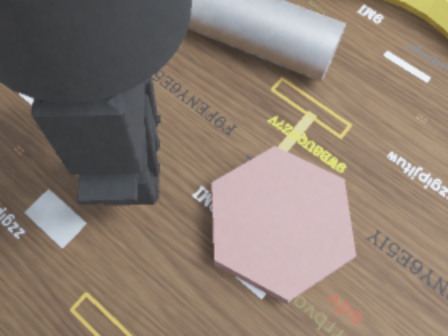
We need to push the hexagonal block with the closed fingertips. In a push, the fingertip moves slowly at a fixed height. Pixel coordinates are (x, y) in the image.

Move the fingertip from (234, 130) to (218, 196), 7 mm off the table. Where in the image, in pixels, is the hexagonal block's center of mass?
(280, 221)

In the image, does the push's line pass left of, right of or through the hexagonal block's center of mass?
Left of it

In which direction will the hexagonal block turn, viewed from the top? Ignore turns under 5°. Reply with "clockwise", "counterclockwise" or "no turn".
counterclockwise
